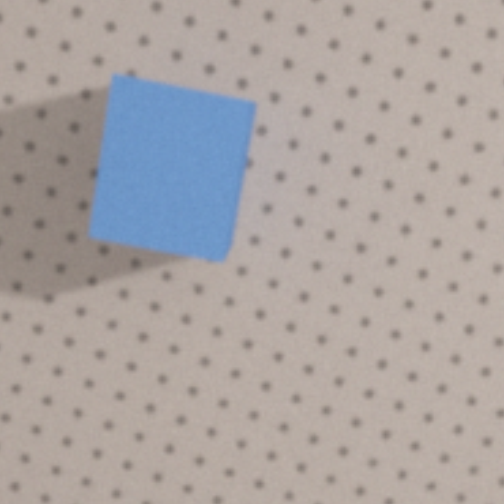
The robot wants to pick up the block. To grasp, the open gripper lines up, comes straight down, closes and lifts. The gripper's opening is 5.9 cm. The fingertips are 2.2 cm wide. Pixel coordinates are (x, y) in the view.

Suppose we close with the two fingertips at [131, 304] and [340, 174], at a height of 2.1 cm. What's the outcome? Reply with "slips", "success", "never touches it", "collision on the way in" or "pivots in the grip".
slips
